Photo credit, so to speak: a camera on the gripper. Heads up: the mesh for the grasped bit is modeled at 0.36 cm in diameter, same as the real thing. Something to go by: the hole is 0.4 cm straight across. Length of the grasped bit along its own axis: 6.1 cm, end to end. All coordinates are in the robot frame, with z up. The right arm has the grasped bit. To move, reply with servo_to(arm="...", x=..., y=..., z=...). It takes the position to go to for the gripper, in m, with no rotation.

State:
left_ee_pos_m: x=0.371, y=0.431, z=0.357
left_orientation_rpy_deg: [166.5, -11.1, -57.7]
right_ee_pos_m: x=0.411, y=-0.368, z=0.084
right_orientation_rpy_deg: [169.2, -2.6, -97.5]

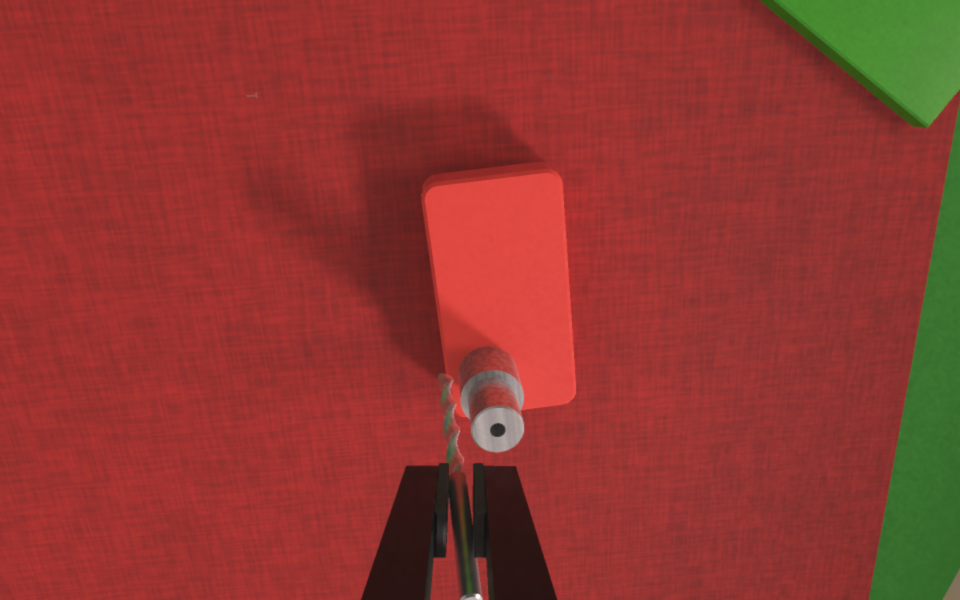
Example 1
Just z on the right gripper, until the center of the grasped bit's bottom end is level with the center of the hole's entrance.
servo_to(arm="right", x=0.411, y=-0.368, z=0.082)
